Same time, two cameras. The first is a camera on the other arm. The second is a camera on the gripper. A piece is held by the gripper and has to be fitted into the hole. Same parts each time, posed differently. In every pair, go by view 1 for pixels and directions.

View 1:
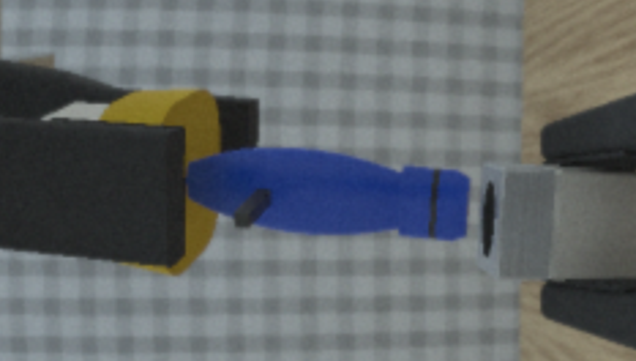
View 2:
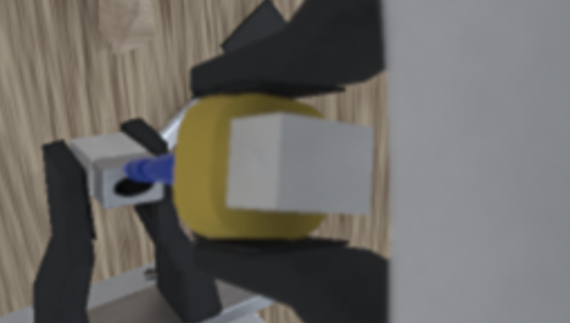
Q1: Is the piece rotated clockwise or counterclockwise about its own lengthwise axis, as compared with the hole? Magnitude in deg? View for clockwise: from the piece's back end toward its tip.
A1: Clockwise, 13.2°
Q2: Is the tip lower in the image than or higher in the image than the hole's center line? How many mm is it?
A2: Higher, 1.5 mm
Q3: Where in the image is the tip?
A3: (468, 207)

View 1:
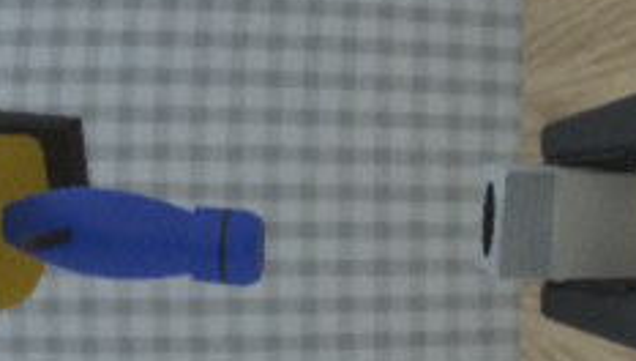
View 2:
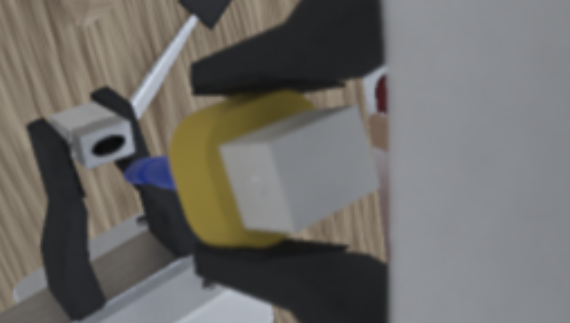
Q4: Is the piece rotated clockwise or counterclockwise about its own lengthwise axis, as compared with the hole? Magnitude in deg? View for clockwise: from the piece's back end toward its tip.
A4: Counterclockwise, 0.9°
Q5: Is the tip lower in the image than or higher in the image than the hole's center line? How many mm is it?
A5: Lower, 4.5 mm
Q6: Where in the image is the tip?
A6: (260, 250)
